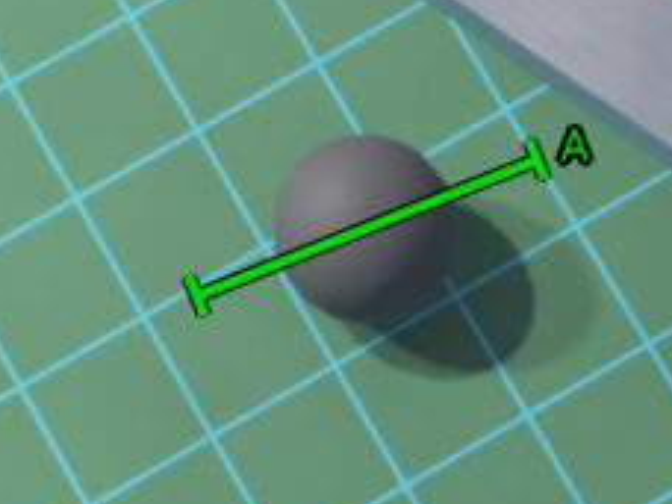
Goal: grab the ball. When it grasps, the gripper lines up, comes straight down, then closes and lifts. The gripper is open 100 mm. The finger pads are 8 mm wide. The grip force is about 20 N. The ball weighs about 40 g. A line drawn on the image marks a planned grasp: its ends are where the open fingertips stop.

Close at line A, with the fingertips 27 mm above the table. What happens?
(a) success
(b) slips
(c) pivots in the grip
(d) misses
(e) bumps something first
a
